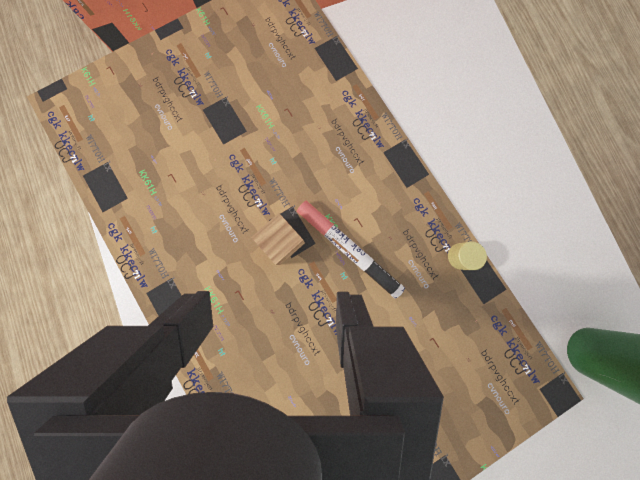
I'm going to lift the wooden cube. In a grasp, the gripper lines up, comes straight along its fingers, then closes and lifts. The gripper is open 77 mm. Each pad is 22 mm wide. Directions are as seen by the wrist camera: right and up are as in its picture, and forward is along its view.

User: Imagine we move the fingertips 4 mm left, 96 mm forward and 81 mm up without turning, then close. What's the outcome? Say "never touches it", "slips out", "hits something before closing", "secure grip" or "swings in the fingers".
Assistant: slips out

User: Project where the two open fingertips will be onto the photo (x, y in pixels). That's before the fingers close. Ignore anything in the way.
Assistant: [249, 201] and [326, 202]

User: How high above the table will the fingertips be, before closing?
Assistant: 30 mm
